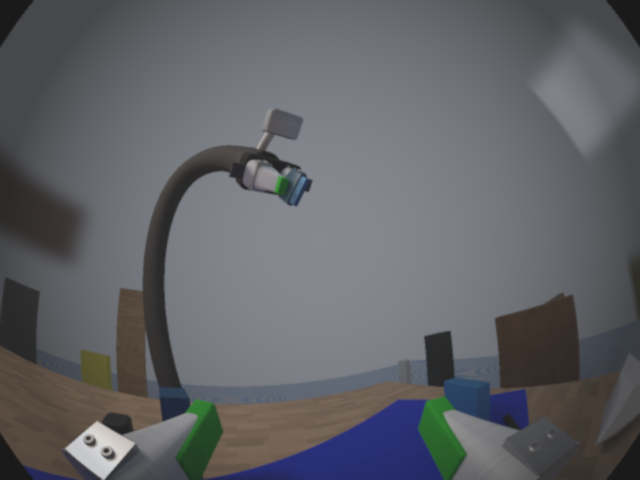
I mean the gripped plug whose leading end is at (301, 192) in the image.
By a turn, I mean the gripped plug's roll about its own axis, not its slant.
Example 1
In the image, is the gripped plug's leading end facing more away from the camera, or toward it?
Toward
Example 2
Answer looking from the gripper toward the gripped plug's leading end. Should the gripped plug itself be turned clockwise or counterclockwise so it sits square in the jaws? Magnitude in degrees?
Clockwise, 10°
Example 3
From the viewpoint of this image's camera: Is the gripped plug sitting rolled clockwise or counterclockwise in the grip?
Clockwise
